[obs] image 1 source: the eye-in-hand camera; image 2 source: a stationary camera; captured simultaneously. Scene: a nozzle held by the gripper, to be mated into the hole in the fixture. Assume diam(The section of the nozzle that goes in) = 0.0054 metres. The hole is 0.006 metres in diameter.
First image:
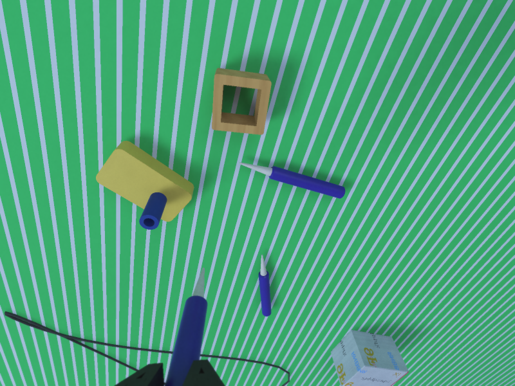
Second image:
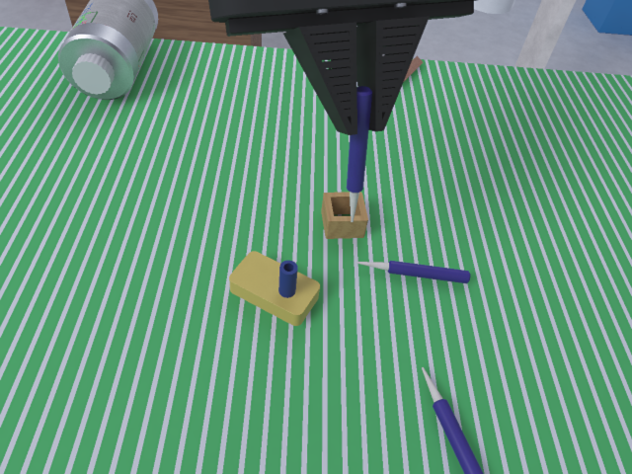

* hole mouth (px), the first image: [149, 222]
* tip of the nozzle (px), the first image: [203, 268]
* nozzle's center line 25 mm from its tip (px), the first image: [195, 310]
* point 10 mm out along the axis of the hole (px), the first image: [144, 234]
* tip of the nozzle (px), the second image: [352, 221]
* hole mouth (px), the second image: [288, 267]
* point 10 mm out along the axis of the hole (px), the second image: [289, 256]
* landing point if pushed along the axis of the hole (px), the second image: [344, 261]
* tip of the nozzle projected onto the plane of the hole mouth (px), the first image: [208, 222]
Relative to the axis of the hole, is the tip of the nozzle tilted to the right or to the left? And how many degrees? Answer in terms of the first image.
4 degrees right
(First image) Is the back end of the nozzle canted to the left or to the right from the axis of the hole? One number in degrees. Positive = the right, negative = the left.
-4
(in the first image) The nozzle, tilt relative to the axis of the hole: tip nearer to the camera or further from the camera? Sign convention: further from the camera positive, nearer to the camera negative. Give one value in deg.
8
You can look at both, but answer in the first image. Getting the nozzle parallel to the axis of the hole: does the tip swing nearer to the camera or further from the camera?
nearer
